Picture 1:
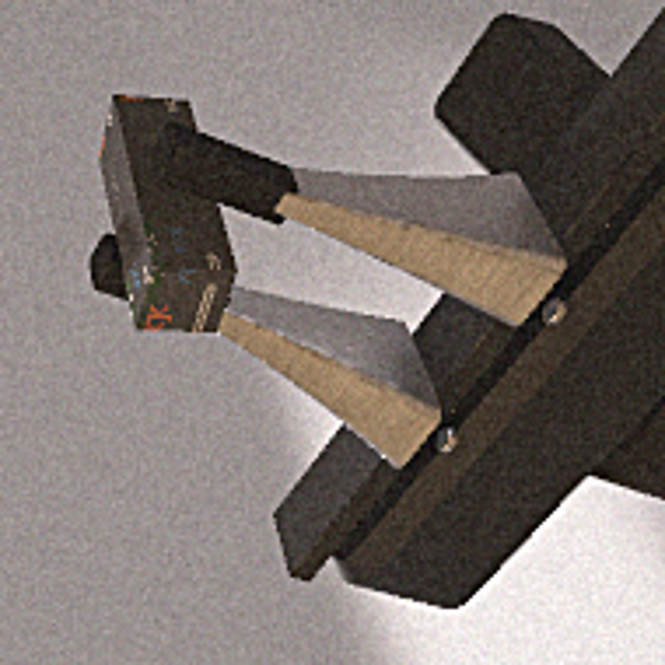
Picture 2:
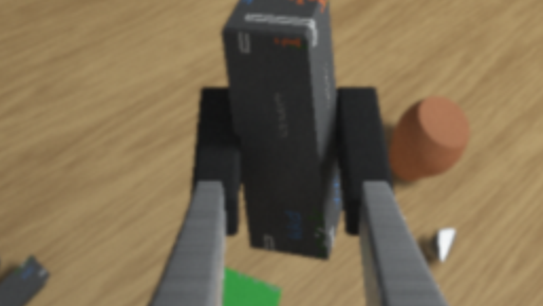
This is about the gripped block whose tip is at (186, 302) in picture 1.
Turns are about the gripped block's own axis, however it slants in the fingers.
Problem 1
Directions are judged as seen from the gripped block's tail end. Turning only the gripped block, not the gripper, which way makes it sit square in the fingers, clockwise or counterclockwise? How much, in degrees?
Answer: counterclockwise, 17°
